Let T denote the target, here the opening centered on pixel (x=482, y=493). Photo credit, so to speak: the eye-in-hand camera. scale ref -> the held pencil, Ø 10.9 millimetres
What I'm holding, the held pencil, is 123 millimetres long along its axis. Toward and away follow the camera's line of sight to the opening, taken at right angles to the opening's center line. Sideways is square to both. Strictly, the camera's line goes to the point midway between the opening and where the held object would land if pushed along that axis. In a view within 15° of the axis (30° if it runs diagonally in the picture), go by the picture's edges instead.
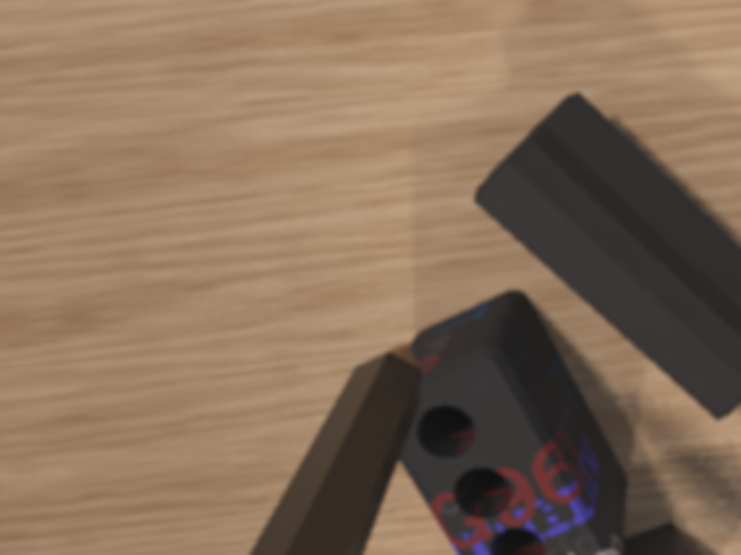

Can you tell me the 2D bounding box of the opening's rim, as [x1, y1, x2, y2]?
[453, 467, 511, 518]
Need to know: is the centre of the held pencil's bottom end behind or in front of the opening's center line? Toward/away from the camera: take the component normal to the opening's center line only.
In front
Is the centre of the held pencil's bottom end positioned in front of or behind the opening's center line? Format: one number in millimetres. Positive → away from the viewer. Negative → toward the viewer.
-34.9
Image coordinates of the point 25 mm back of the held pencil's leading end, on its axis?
[380, 400]
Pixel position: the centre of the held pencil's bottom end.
[406, 345]
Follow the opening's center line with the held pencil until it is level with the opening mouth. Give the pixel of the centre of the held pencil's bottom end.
[440, 293]
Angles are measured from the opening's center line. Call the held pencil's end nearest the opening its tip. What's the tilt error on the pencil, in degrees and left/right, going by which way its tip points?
3° left
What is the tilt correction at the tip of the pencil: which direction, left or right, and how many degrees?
Right, 3°
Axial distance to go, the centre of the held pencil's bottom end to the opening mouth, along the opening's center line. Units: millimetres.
29.4 mm
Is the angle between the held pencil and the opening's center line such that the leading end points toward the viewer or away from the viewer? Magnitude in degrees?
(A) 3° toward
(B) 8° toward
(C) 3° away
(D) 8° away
C
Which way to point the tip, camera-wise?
Toward the camera.
